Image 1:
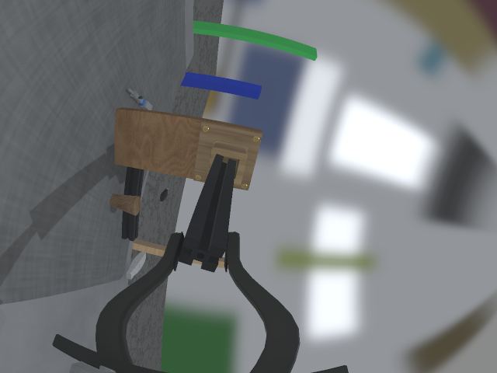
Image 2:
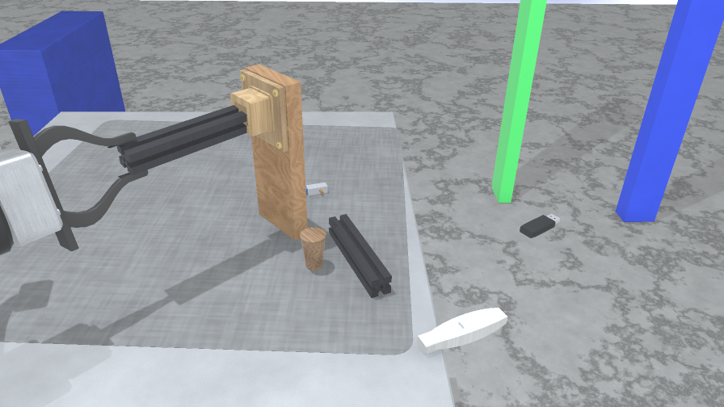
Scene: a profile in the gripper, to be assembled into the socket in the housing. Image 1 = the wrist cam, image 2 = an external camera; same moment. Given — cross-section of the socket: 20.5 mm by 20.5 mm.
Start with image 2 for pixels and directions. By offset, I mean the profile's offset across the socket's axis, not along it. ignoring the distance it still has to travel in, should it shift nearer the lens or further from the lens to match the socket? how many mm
nearer the lens, 2.3 mm
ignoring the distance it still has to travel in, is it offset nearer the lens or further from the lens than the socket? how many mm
further from the lens, 2.3 mm
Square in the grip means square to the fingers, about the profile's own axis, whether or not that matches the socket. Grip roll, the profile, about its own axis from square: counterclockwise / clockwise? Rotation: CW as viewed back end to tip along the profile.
Clockwise
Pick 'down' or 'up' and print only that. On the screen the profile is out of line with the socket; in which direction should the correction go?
up
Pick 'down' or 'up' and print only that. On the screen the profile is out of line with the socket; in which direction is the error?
down
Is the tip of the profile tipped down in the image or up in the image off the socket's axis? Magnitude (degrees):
2.4 degrees up
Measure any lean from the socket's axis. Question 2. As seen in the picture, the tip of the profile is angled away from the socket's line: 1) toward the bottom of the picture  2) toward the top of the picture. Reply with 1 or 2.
2
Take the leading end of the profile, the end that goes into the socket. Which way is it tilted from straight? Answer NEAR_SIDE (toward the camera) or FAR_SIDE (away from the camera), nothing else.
FAR_SIDE
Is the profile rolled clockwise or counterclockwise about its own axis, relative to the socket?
Clockwise
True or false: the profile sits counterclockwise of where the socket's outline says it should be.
False.
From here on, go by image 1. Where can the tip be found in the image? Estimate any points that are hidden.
(222, 166)
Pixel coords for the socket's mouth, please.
(227, 167)
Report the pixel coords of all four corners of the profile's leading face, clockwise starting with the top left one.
(216, 153), (236, 161), (228, 178), (209, 171)
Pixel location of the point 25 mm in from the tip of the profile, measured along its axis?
(219, 177)
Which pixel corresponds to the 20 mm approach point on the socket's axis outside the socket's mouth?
(225, 175)
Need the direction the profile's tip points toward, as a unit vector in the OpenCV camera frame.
[-0.01, -0.47, 0.88]
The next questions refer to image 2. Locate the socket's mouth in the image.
(241, 114)
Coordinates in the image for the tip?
(240, 118)
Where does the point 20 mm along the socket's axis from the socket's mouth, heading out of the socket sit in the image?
(222, 120)
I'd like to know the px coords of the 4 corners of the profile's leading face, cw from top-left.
(233, 104), (246, 114), (246, 132), (234, 123)
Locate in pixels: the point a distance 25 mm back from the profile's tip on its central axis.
(217, 127)
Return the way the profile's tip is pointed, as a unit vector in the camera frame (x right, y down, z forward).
[0.70, -0.38, 0.60]
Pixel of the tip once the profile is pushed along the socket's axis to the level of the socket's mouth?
(241, 118)
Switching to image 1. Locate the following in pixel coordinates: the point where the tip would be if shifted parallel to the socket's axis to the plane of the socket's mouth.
(222, 166)
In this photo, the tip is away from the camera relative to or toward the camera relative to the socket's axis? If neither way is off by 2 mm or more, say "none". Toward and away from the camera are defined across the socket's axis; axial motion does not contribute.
none
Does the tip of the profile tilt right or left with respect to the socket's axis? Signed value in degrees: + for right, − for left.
1.4
